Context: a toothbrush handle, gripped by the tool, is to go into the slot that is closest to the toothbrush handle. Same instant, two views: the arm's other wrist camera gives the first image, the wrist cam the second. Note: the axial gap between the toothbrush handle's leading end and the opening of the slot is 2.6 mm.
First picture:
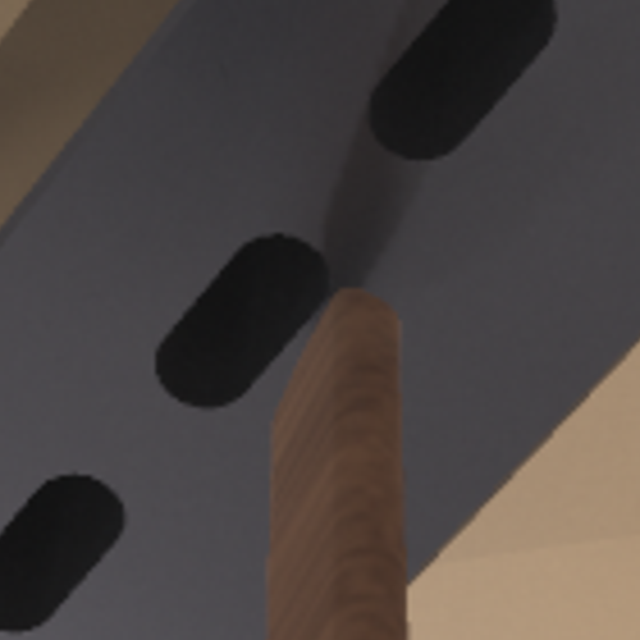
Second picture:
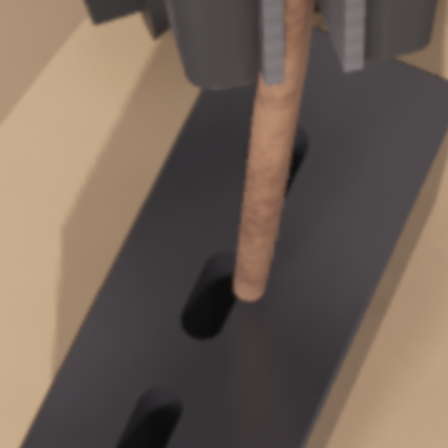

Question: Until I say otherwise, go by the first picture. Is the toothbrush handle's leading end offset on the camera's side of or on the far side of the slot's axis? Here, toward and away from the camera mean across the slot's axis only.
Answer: Camera's side

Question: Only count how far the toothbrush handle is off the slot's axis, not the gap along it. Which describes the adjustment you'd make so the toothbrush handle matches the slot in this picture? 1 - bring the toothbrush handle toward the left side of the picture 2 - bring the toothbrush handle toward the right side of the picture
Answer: 1

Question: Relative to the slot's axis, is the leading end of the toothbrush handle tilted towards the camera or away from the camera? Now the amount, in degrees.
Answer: Towards, 1 deg

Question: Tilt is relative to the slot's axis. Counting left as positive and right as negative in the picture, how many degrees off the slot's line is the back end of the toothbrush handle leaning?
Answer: -2°

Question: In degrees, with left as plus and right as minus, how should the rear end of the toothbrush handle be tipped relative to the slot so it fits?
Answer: +2°

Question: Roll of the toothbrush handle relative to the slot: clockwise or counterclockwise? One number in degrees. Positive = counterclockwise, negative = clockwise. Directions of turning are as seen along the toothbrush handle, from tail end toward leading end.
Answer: 11

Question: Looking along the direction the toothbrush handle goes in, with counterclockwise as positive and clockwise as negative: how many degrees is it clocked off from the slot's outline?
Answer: 11°
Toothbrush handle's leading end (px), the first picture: (335, 335)
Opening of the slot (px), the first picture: (241, 322)
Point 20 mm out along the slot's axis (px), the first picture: (215, 533)
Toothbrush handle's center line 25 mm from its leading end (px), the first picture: (335, 621)
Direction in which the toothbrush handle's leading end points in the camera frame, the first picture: [0.00, -0.60, 0.80]
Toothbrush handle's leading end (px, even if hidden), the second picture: (253, 272)
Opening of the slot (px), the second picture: (214, 295)
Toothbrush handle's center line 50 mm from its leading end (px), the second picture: (282, 74)
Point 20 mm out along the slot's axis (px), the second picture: (211, 230)
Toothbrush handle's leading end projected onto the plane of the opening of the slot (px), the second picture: (253, 280)
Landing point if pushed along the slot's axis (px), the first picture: (337, 310)

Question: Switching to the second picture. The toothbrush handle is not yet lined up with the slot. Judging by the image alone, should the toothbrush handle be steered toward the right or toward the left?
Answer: Toward the left

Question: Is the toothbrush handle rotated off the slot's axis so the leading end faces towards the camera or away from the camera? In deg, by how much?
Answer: Away, 1 deg
